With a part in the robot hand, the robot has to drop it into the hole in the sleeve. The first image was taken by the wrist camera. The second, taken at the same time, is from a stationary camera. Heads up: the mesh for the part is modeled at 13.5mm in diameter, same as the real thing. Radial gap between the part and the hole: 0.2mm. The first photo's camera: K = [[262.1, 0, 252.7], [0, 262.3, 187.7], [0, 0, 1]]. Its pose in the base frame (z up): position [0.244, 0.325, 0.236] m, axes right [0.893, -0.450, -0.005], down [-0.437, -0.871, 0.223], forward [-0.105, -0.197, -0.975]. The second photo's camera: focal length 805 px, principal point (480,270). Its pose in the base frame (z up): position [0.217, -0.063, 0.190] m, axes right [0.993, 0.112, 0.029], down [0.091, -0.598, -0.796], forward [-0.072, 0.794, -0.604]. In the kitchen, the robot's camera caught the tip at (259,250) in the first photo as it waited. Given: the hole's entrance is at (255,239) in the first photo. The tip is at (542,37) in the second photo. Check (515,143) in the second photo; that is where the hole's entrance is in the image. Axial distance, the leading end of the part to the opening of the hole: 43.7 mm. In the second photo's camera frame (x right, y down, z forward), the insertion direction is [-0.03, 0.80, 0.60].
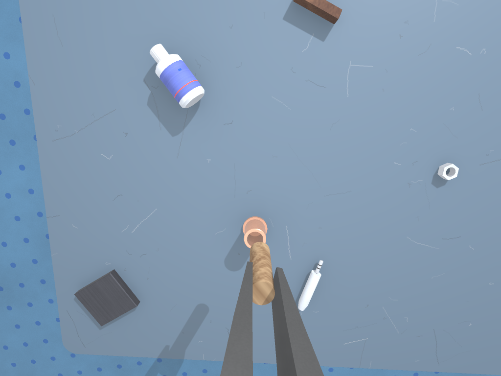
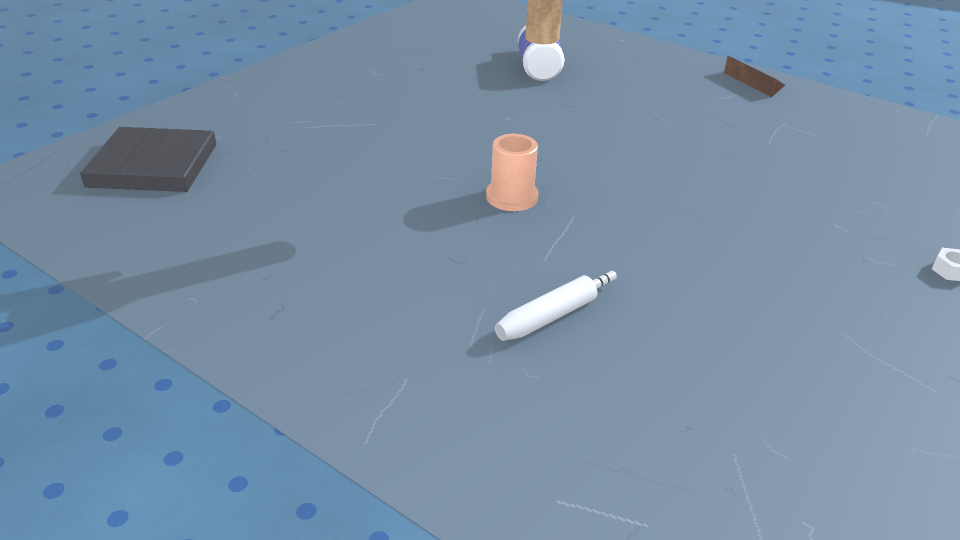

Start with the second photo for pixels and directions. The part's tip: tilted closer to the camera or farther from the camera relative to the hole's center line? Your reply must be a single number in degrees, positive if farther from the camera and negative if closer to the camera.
0.0
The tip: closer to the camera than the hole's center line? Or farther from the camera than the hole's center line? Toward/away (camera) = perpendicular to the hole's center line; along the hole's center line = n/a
farther
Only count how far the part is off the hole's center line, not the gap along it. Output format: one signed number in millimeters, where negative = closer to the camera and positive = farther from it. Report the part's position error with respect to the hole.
8.0
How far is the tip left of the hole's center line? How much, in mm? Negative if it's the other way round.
-8.0
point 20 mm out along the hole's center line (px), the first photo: (255,249)
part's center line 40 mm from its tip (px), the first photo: (261,285)
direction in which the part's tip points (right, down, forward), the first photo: [0.00, -0.22, 0.97]
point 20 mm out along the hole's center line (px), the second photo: (518,100)
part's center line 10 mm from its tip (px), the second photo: (544,13)
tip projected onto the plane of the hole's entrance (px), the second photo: (534,136)
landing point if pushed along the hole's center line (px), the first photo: (258,227)
